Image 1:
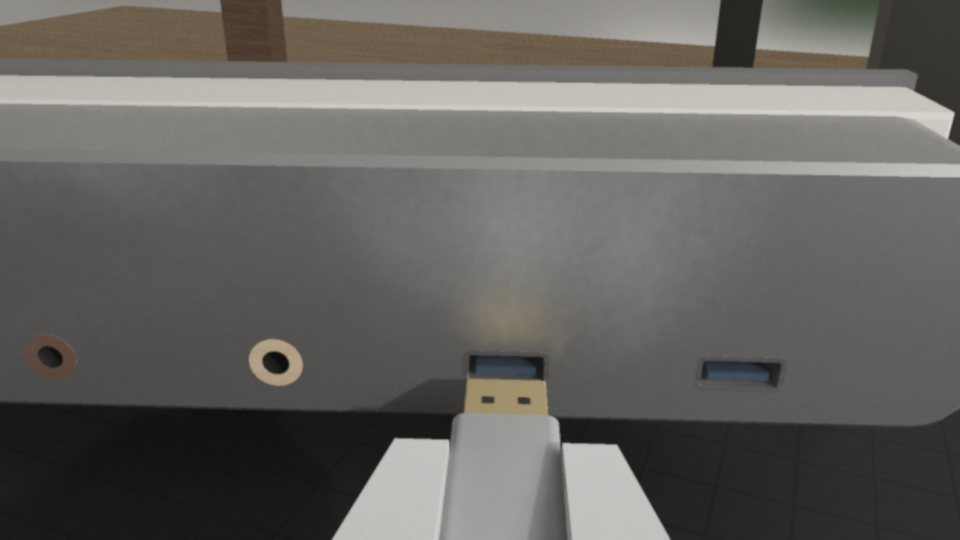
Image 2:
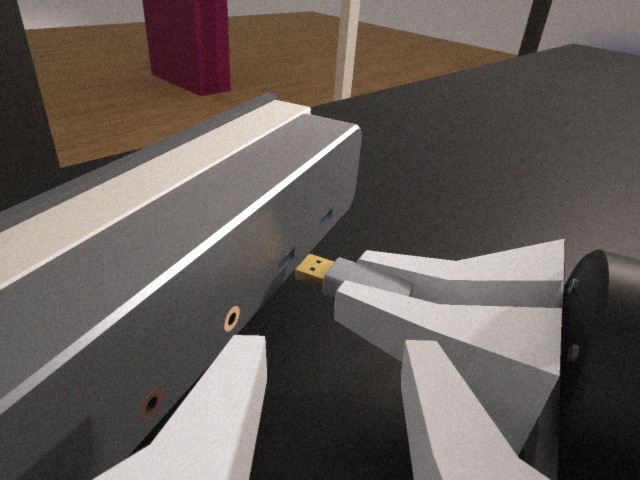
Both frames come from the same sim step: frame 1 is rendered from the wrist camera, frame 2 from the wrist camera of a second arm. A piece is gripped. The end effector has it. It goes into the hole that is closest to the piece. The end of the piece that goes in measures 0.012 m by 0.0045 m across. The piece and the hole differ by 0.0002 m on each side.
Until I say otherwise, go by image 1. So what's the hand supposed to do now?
It's lined up and straight, so push it straight in.
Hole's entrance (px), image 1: x=505, y=368
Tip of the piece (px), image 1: x=506, y=391
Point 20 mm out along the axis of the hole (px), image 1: x=504, y=445
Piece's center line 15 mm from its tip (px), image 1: x=504, y=452
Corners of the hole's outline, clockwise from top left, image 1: x=467, y=354, x=544, y=356, x=543, y=382, x=467, y=380
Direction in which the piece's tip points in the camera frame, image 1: [0.04, -0.43, 0.90]
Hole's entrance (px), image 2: x=286, y=260
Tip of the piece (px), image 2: x=301, y=265
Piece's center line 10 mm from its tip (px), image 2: x=325, y=273
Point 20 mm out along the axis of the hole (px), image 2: x=333, y=276
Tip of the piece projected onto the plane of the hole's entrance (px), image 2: x=286, y=260
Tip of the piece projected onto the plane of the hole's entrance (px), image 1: x=506, y=368
